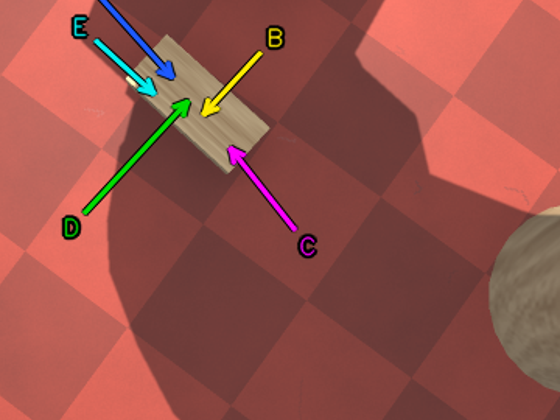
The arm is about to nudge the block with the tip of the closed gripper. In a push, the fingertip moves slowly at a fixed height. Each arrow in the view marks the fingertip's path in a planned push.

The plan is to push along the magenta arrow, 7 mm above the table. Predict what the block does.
It slides along with almost no turn.
